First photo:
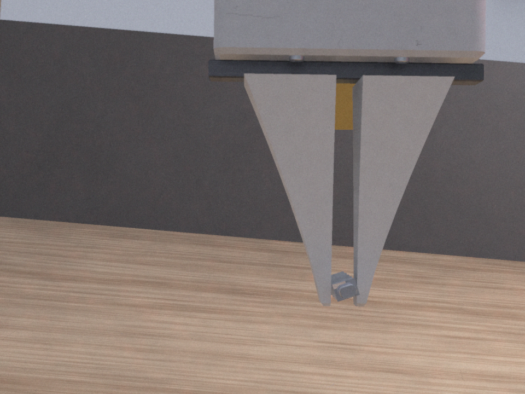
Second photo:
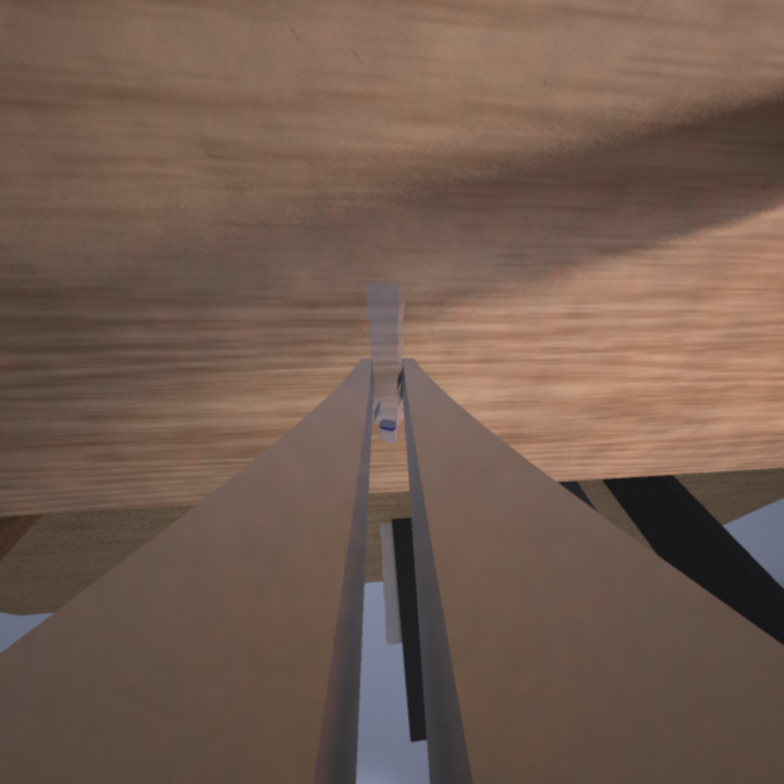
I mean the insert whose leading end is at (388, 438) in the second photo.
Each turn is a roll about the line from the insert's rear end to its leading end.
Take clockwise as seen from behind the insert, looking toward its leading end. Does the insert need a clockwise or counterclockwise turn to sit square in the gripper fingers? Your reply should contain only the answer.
Counterclockwise
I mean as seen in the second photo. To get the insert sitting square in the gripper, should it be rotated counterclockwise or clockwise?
Counterclockwise
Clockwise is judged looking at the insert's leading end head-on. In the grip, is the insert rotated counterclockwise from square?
Yes
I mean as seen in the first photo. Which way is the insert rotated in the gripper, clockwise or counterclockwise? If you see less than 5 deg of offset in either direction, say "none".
Counterclockwise
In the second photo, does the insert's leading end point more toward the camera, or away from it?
Away
